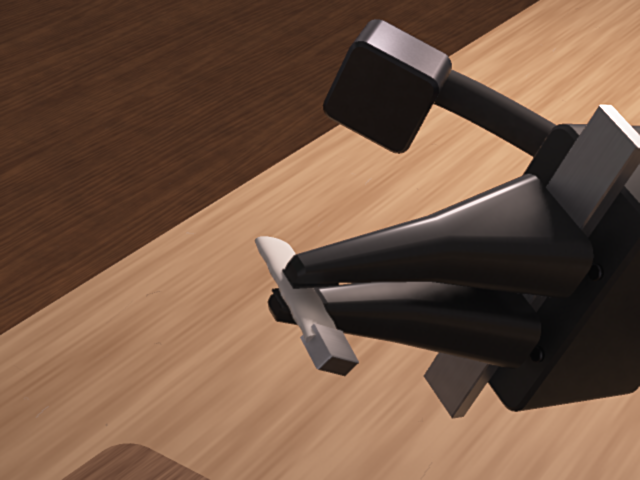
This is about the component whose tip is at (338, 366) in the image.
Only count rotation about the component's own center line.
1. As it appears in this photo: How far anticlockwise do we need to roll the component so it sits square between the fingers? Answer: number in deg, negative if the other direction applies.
19

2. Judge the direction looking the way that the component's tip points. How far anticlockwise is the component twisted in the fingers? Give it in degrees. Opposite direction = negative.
19

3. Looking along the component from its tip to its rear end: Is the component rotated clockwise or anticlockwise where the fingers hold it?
clockwise
